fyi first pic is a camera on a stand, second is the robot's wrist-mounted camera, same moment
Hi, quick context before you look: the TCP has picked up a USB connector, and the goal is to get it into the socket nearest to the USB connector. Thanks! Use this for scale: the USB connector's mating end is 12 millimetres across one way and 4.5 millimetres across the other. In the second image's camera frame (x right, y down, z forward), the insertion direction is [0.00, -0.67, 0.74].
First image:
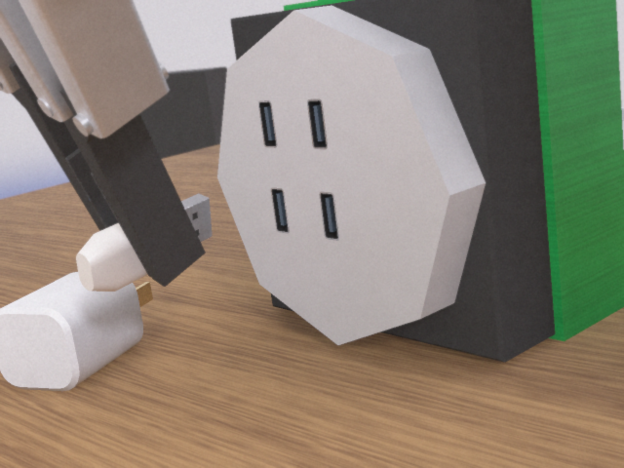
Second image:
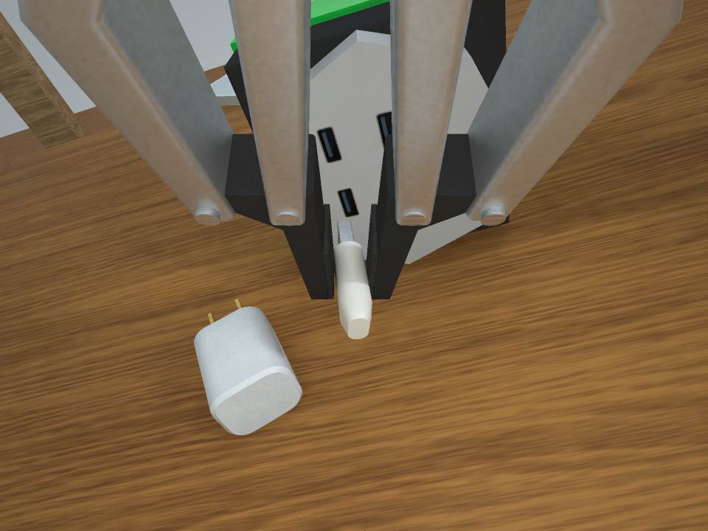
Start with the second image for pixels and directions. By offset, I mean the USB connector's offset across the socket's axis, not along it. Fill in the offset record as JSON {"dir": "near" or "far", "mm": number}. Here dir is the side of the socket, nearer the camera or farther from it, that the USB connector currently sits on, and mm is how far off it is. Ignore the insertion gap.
{"dir": "near", "mm": 5}

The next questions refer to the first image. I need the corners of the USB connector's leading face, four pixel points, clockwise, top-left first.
(198,192), (209,197), (212,236), (201,231)

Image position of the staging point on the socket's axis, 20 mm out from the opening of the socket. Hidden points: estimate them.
(225,227)

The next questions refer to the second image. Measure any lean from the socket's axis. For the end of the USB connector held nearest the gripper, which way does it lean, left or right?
right

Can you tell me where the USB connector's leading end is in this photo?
(344,233)

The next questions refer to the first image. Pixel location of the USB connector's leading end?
(205,214)

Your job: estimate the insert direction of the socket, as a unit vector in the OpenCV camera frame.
[0.74, -0.25, 0.62]

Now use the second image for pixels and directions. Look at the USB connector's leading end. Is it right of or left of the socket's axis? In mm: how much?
2 mm left

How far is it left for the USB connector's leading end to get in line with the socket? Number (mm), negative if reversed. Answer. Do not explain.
-2

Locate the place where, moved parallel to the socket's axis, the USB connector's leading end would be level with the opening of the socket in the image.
(344,192)

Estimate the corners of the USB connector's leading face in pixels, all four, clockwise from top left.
(337,220), (350,219), (350,244), (337,245)

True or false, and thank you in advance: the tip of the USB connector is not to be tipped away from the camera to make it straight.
False

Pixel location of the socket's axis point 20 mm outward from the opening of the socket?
(348,233)

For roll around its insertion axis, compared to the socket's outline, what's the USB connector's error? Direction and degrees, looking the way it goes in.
Clockwise 15°

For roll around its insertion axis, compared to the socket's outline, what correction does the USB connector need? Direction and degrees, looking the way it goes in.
Counterclockwise 15°

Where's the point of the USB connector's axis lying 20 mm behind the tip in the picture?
(350,276)

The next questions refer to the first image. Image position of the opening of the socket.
(280,210)

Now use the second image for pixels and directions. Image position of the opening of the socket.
(348,203)

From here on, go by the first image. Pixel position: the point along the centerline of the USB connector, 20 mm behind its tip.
(148,241)

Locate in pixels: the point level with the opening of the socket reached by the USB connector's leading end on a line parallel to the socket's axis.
(277,194)

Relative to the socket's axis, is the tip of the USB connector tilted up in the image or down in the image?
Up
